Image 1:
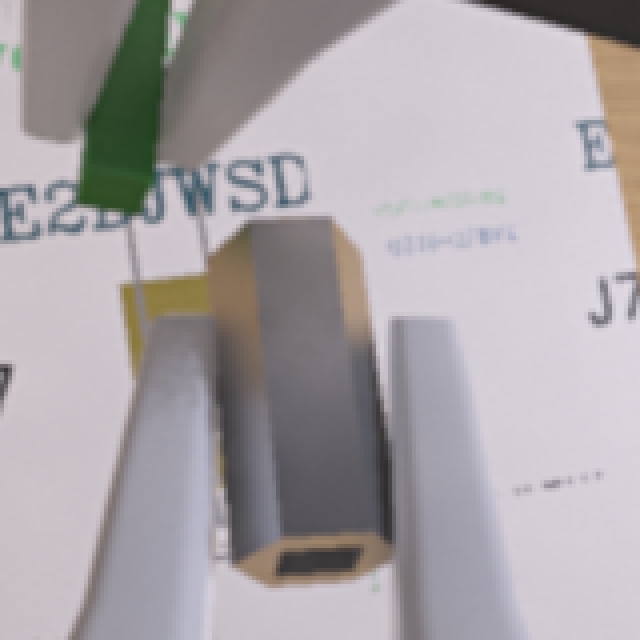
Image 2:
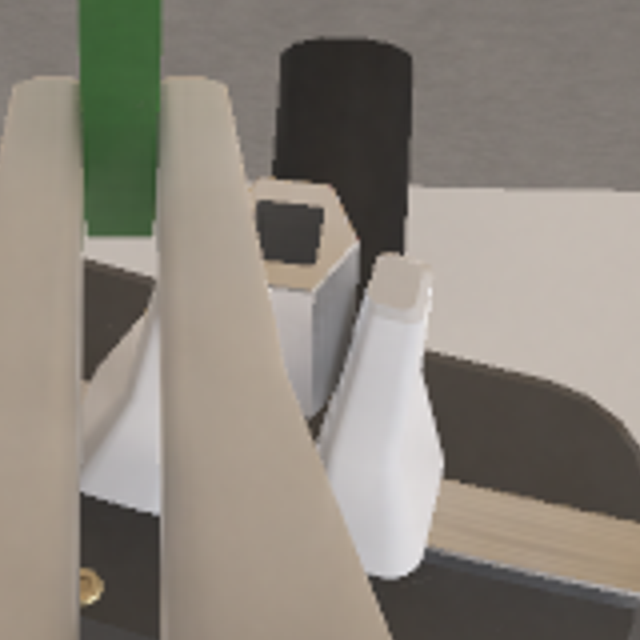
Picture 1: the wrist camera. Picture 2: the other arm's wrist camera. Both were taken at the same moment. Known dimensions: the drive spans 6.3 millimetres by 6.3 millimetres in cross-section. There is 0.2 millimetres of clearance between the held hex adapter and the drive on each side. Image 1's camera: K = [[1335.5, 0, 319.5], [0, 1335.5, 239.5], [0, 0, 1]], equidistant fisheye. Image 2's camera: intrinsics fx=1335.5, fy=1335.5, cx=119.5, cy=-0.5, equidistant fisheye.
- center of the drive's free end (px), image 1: [114, 195]
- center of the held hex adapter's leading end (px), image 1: [283, 252]
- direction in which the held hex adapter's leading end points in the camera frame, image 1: [-0.11, -0.84, 0.53]
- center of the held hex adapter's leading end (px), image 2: [285, 232]
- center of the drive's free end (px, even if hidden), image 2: [119, 212]
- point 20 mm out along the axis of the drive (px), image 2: [119, 318]
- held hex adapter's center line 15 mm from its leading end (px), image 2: [288, 306]
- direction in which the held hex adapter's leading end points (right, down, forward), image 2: [-0.12, -0.66, -0.74]
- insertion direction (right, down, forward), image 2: [0.00, -0.69, -0.72]
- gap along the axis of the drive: 3.0 mm
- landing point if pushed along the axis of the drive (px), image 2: [289, 214]
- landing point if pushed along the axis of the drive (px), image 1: [284, 225]
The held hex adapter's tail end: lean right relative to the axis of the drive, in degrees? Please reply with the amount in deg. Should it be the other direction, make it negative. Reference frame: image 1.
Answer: 6
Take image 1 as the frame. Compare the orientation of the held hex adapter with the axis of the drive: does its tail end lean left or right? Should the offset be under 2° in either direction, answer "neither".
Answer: right
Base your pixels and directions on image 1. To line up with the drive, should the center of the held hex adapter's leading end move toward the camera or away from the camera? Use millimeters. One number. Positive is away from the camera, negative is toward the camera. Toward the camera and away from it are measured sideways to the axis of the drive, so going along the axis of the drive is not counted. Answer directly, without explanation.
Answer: -3.1
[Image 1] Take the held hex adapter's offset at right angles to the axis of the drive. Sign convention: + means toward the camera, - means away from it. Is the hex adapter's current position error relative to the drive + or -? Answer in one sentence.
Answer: The error is -.
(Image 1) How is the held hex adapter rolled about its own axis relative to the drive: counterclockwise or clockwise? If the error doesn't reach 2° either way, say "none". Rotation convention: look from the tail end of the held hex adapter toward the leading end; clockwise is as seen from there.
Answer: counterclockwise
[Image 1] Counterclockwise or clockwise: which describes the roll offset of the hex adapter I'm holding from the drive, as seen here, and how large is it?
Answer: Counterclockwise, 13°.
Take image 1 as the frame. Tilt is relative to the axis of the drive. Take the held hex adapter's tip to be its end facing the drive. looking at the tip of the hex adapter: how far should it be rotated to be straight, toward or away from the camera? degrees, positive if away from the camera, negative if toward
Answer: +3°
